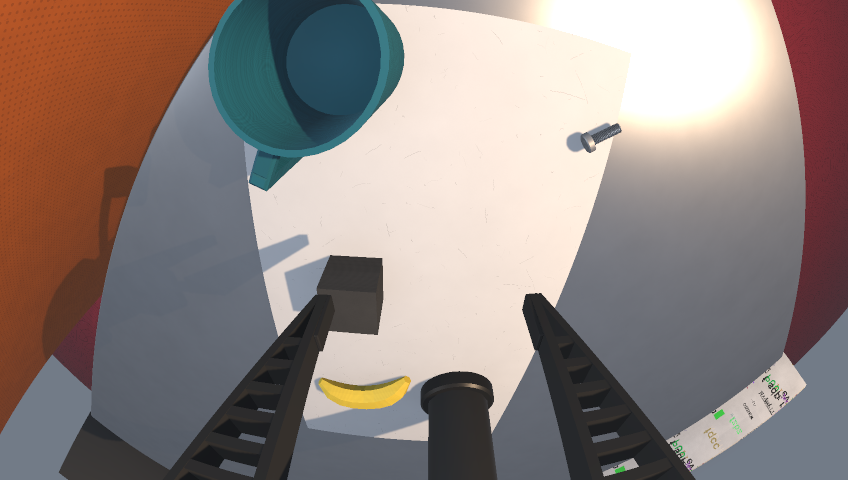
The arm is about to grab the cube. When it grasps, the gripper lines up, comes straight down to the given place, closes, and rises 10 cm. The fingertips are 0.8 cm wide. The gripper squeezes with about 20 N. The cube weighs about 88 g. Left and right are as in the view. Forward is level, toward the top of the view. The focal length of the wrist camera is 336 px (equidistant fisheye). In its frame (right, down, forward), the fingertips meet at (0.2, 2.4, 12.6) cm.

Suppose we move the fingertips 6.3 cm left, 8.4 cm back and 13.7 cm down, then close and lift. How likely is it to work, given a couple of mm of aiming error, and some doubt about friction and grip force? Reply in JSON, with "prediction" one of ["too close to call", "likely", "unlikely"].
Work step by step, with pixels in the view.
Open fingertips: (315, 269) and (397, 269)
Their height above the table: 0.4 cm
Way in: clear.
The fingers overlap it by 4.2 cm from their tips.
Width at the pads: 4.6 cm
Once gripped, the pads press on it head-on.
Weight: about 88 g
Center of mass: (353, 294), 1.2 cm horizontally from the middle of where it's gripped
The pads can hold that.
Answer: {"prediction": "likely"}

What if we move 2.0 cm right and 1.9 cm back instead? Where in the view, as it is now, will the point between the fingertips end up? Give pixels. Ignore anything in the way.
(475, 337)

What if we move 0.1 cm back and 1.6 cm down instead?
(428, 280)

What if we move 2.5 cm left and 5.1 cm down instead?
(379, 235)

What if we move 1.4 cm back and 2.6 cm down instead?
(428, 288)

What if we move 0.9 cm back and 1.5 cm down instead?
(428, 296)

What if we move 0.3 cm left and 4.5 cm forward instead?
(418, 192)

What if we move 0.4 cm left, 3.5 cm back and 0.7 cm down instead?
(418, 349)

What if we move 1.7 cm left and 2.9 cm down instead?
(390, 260)
